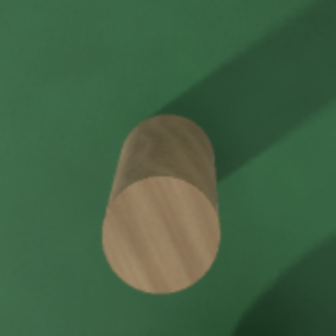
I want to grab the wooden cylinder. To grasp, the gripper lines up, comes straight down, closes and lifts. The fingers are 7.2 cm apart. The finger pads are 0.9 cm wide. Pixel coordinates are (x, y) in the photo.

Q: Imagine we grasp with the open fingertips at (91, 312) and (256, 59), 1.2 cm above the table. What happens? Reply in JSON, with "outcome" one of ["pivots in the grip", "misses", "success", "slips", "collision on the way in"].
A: {"outcome": "success"}
